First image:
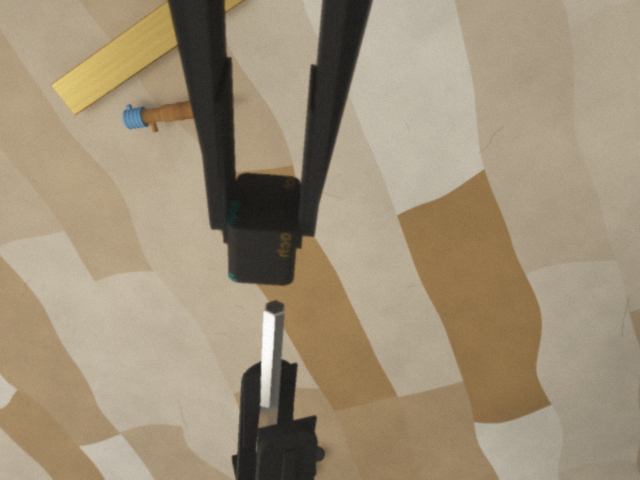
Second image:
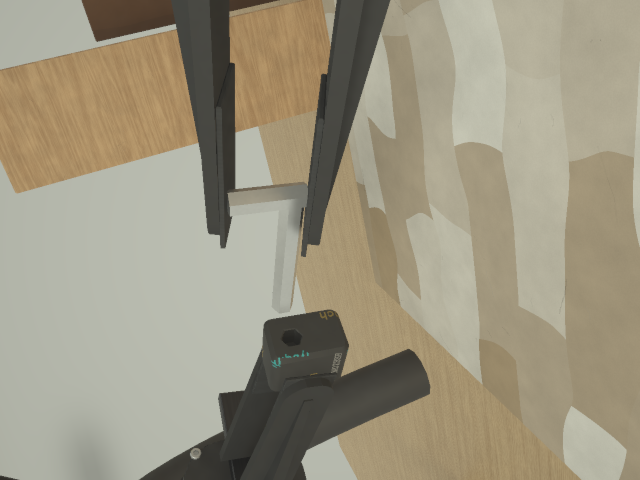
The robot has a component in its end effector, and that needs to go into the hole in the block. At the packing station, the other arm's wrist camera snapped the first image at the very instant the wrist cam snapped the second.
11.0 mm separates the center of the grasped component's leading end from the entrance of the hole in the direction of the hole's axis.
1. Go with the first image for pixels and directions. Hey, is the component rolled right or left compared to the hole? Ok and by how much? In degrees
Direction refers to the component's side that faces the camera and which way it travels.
0°

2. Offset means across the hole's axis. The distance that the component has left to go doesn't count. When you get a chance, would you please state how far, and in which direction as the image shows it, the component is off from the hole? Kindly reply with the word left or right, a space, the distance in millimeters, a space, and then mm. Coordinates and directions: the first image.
right 4.1 mm

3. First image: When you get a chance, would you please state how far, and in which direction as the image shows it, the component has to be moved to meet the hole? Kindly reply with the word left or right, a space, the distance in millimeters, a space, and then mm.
left 4.1 mm

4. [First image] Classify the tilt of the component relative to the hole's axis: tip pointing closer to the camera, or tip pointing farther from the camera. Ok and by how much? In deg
0°

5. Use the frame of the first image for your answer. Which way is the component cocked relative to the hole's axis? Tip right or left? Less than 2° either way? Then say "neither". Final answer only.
neither

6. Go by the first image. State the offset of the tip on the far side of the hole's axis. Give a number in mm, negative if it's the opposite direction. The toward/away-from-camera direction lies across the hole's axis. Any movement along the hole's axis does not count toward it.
-2.9
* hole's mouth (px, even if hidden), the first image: [260, 268]
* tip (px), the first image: [274, 307]
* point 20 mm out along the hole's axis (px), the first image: [259, 322]
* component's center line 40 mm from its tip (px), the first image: [270, 398]
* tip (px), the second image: [282, 306]
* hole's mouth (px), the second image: [291, 337]
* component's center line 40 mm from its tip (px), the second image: [291, 206]
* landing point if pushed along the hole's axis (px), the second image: [280, 327]
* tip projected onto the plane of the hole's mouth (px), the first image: [276, 276]

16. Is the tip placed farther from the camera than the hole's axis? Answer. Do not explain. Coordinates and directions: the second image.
yes
